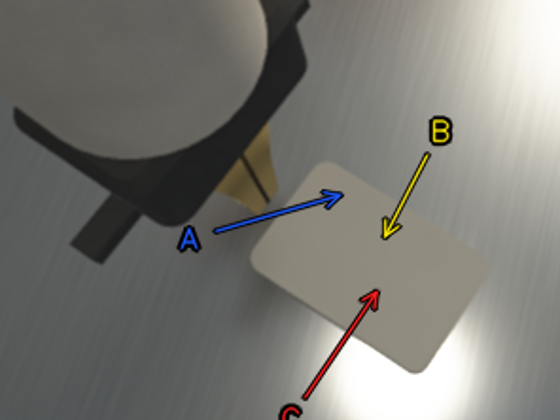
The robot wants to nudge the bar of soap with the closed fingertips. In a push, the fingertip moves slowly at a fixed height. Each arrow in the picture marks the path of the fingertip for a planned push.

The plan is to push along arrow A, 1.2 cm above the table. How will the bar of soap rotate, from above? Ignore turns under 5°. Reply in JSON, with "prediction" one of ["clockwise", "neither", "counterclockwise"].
{"prediction": "clockwise"}
